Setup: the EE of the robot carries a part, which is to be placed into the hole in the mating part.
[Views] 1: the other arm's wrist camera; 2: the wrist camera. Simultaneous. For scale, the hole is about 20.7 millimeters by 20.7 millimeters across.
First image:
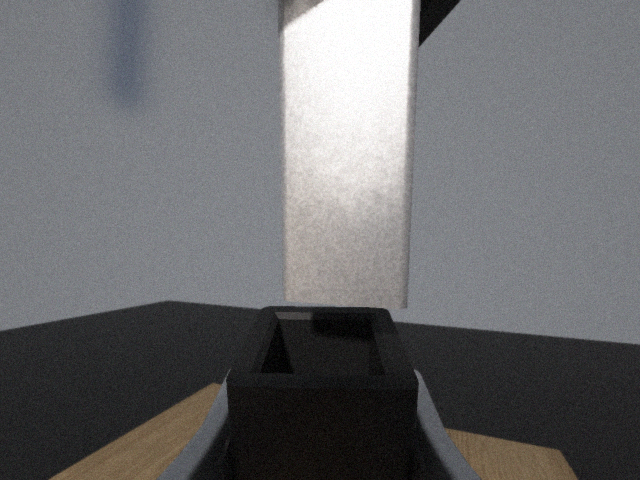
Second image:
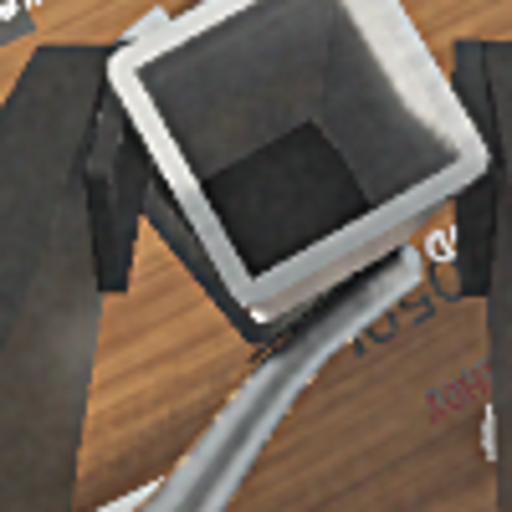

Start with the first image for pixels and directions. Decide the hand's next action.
Swing the part's rear end 3° toward the viewer, pivoting on its tip. Twist it 10° anticlockwise, as seen from its rear end. Move the part 5 mm to the left. Then guide it straight in.
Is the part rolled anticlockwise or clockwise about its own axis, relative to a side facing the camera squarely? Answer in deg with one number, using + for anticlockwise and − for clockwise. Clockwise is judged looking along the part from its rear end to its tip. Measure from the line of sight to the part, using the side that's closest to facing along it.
-6
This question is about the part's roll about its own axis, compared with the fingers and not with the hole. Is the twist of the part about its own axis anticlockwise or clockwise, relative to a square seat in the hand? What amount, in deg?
Anticlockwise, 30°
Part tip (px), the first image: (349, 286)
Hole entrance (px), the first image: (323, 337)
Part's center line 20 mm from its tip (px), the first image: (350, 177)
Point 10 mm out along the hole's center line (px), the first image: (323, 288)
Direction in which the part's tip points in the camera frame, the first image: [0.00, 0.99, 0.15]
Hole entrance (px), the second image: (271, 185)
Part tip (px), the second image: (292, 210)
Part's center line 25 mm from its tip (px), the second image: (293, 189)
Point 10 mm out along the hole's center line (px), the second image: (266, 179)
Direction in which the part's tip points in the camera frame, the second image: [0.09, 0.23, 0.97]
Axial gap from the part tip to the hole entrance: 11 mm
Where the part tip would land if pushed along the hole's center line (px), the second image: (294, 215)
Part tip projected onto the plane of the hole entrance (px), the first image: (348, 338)
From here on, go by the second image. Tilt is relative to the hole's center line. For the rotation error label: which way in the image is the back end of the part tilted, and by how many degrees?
Right, 2°
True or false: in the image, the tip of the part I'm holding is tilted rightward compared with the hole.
False
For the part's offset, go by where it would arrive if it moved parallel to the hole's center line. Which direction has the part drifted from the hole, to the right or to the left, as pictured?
It has drifted to the right.
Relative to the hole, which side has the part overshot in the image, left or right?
Right
